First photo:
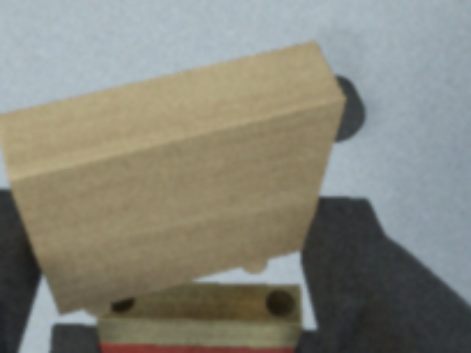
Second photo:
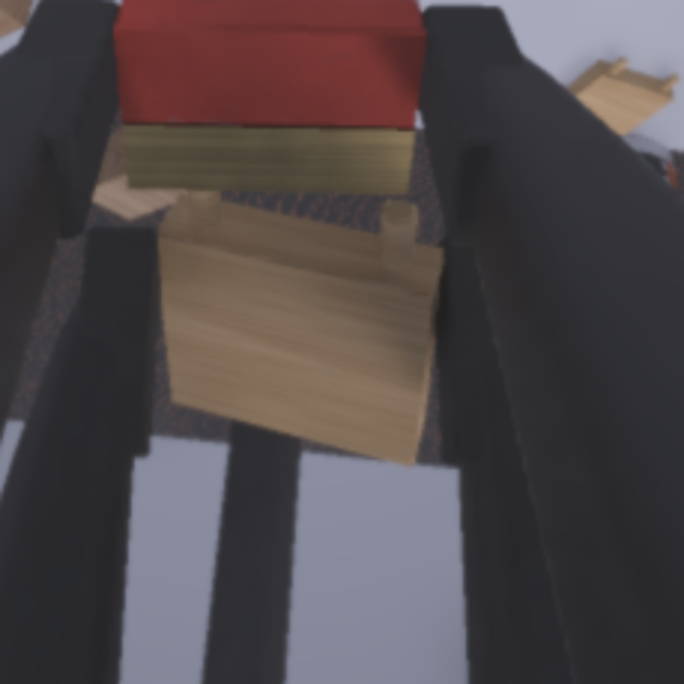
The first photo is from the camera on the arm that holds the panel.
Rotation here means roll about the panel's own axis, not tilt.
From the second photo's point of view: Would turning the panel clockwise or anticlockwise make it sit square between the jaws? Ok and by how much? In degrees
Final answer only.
Anticlockwise, 17 degrees
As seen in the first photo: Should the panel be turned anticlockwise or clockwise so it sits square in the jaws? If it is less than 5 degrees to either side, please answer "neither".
Clockwise
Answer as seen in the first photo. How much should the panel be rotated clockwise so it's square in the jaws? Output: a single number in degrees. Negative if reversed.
17
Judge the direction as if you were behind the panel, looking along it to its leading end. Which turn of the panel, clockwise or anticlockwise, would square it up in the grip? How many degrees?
Clockwise, 17 degrees
